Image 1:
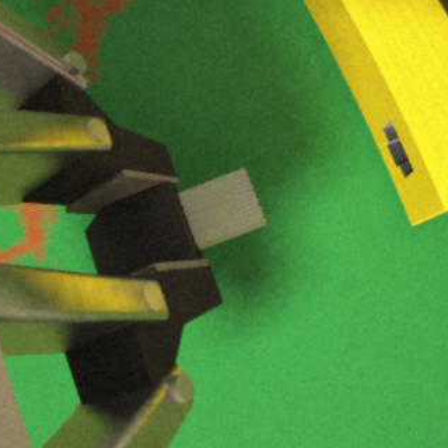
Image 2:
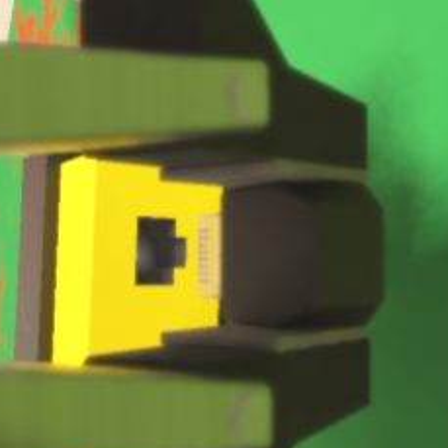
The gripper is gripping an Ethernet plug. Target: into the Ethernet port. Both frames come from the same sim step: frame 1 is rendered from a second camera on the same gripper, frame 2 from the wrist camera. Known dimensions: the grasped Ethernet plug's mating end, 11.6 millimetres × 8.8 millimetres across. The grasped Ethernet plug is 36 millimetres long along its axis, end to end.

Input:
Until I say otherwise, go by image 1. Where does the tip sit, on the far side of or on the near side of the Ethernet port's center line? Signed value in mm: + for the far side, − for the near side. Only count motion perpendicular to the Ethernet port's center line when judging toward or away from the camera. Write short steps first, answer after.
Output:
Image 1: tip at (255, 196), Ethernet port at (397, 149)
Image 2: tip at (217, 255), Ethernet port at (155, 251)
Let g be the gap along the axis, d the offset away from image 1's camera, and s the offset downward in image 1
s ≈ -1.6 mm
In image 1 it looks 30.8 mm out along the axis: 0.94 g + 0.34 d = 30.8
In image 2 it looks 8.8 mm out along the axis: 0.34 g + 0.91 d + 0.23 s = 8.8
Solving: g = 33.7 mm, d = -2.5 mm
Answer: -2.5

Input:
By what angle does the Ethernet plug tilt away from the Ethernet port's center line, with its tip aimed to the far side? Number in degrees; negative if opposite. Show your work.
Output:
If it were straight, the Ethernet plug would be seen about 87° from end-on
It's seen about 87° from end-on
Its tail end leans 87 - 87 = 0°
Answer: 0
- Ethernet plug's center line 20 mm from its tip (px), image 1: (166, 231)
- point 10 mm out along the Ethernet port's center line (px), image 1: (358, 164)
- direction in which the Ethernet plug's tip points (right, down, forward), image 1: [0.93, -0.36, -0.11]
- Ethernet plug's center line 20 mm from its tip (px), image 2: (283, 254)
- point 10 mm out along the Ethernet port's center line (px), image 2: (176, 250)
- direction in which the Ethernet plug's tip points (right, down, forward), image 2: [-0.54, 0.03, 0.84]
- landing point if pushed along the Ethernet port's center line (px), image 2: (140, 257)
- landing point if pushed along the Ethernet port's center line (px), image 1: (398, 140)

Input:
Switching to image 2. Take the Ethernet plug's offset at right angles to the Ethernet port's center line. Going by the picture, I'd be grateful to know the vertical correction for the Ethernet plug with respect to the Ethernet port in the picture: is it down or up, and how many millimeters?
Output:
Up, 0.9 mm

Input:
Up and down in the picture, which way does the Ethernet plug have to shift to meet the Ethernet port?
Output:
Up
